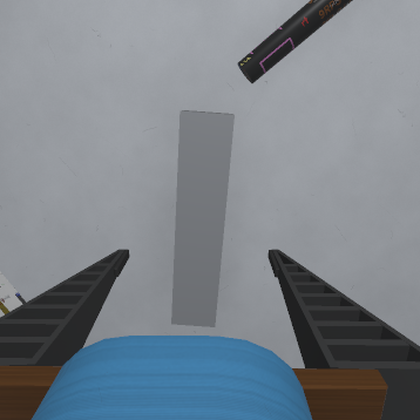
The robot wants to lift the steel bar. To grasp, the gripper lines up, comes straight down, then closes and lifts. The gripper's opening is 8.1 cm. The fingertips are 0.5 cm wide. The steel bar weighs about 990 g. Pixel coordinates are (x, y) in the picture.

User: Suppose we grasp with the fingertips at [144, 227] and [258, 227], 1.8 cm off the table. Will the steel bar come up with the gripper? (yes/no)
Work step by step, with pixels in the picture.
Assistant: Way in: clear.
The fingers overlap it by 0.6 cm from their tips.
Width at the pads: 3.3 cm
Once gripped, the pads press on it about 5° from head-on.
Weight: about 990 g
Center of mass: [200, 224], 0.0 cm horizontally from the middle of where it's gripped
The pads can hold that.
Answer: yes
